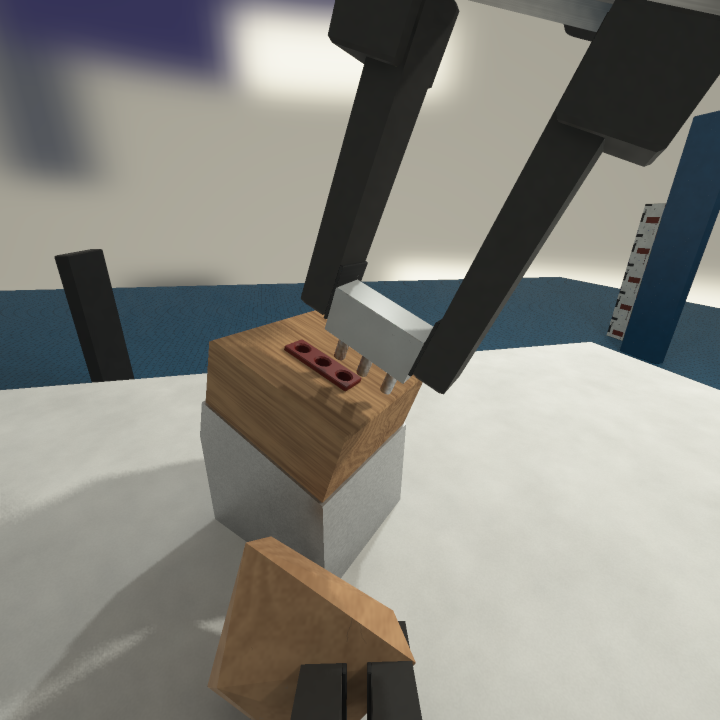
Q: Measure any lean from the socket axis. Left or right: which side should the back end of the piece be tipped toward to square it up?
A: Left
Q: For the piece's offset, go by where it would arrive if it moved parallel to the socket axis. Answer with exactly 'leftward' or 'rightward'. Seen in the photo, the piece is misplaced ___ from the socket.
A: rightward
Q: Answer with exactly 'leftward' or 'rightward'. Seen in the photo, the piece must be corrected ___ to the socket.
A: leftward
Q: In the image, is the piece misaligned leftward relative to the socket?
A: No
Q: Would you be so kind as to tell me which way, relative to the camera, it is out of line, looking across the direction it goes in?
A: Toward the camera
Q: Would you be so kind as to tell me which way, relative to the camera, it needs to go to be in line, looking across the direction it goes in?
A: Away from the camera
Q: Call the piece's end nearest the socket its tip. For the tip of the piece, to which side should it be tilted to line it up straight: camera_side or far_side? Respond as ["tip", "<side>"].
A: ["tip", "camera_side"]
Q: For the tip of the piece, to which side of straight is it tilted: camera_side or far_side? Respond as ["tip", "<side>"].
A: ["tip", "far_side"]
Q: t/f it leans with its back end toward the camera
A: true
